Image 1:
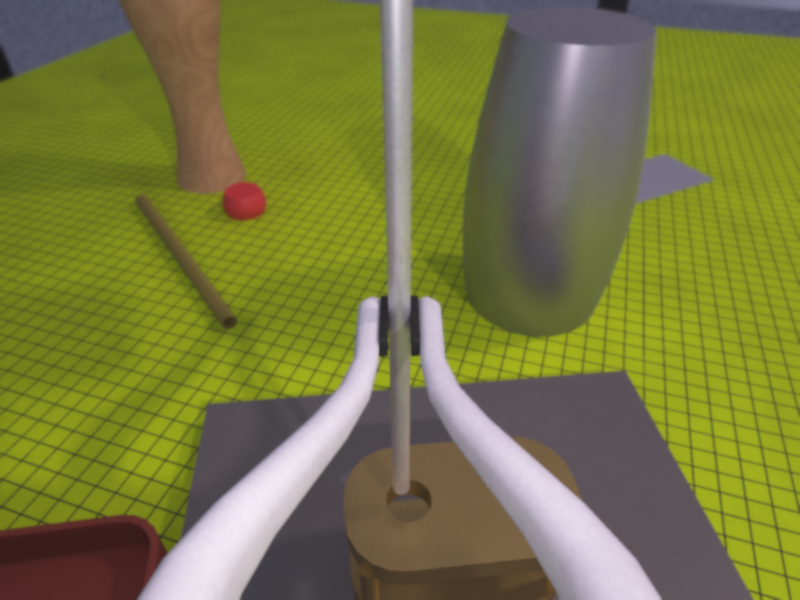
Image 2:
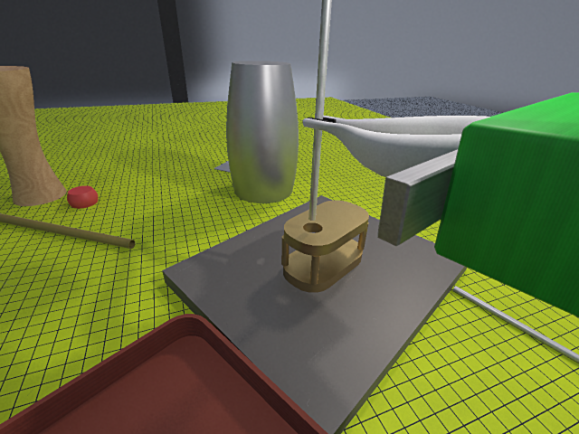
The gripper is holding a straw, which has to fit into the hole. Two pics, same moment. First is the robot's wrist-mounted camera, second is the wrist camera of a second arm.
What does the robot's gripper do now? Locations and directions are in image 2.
It's lined up and straight, so push it straight in.
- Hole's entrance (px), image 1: (408, 500)
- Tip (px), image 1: (401, 487)
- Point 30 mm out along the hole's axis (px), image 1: (410, 432)
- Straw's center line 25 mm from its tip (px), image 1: (400, 428)
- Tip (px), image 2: (312, 218)
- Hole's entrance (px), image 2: (312, 227)
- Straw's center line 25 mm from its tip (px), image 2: (314, 182)
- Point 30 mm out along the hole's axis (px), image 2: (316, 185)
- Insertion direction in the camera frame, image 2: [-0.02, 0.87, 0.50]
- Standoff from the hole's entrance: 7.7 mm
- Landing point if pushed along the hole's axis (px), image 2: (311, 229)
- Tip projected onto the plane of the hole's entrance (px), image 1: (401, 503)

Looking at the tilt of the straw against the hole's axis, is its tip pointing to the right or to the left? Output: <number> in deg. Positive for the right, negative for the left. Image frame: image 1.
0.4

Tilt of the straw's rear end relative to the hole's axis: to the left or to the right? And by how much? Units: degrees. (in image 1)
0.4 degrees left
